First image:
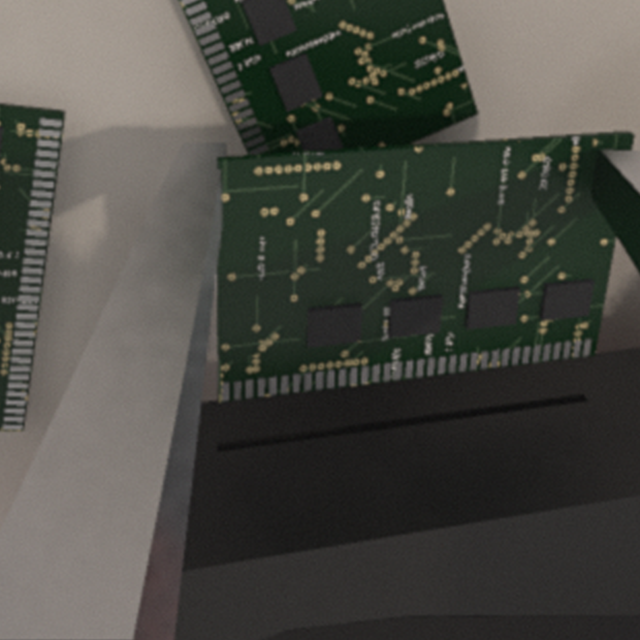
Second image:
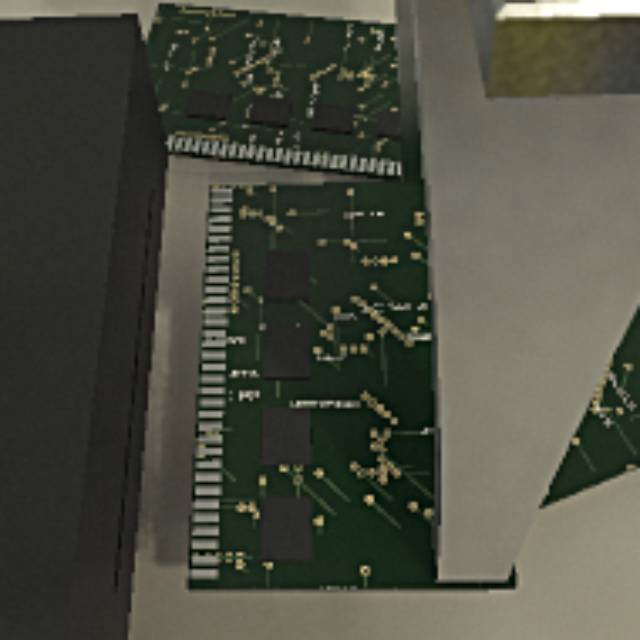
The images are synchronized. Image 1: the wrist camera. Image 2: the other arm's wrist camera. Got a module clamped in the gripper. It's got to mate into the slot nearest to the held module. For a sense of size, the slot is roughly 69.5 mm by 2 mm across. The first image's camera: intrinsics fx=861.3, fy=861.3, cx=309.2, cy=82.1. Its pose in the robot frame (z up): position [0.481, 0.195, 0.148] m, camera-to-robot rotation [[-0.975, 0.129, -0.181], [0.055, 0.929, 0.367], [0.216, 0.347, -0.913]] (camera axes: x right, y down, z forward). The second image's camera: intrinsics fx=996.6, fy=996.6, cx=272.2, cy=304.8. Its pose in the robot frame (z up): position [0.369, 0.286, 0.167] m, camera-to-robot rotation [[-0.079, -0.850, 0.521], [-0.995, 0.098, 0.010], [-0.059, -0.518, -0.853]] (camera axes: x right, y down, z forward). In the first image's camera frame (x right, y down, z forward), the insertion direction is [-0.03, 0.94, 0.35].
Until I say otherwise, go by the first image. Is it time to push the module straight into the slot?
Yes. It's lined up and straight, so slide it straight in.
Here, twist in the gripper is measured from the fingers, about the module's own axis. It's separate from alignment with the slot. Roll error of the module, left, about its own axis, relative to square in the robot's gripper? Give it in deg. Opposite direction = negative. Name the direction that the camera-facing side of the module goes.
-11
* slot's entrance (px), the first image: (410, 421)
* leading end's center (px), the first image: (414, 375)
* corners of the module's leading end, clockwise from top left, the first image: (225, 396), (584, 351), (588, 357), (226, 402)
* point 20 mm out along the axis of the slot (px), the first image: (418, 328)
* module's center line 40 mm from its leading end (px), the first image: (433, 170)
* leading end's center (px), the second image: (199, 366)
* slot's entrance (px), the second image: (135, 367)
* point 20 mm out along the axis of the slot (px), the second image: (264, 365)
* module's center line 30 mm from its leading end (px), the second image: (394, 362)
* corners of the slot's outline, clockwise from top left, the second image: (150, 190), (152, 197), (117, 587), (114, 583)
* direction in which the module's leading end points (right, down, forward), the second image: [-1.00, 0.02, 0.06]
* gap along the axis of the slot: 10.0 mm
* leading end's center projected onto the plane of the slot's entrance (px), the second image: (135, 367)
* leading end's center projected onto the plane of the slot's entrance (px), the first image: (410, 421)
